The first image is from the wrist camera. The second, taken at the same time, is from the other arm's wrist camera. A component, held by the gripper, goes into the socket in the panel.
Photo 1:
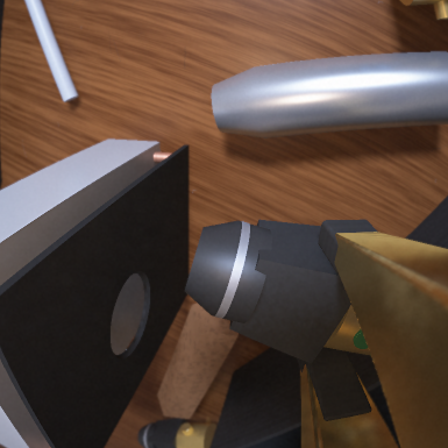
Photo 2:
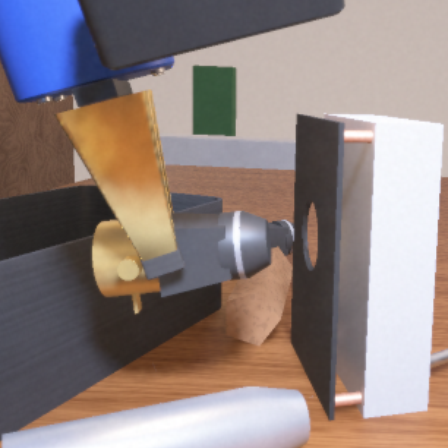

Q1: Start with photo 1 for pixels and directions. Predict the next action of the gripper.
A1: Swing the component's tail end 5° toward the top of the picture and 14° nearer to the camera, pivoting on its tip. Move the component 21.0 mm toward the bottom of the picture and 24.4 mm further from the camera. Then push it straight in.
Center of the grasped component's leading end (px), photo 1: (193, 259)
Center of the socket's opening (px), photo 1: (132, 315)
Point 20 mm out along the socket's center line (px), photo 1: (186, 328)
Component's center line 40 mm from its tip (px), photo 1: (328, 295)
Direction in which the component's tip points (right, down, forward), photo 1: [-0.96, -0.27, 0.06]
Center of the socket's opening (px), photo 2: (309, 235)
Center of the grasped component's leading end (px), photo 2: (268, 241)
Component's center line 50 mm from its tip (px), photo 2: (140, 255)
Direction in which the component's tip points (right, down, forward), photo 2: [0.99, -0.10, 0.06]
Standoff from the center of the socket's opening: 23.8 mm
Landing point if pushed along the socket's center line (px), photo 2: (326, 240)
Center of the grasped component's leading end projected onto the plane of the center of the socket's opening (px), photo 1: (115, 245)
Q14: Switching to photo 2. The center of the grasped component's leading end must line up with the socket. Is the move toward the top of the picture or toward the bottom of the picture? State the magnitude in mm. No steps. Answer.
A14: Up, 2.4 mm
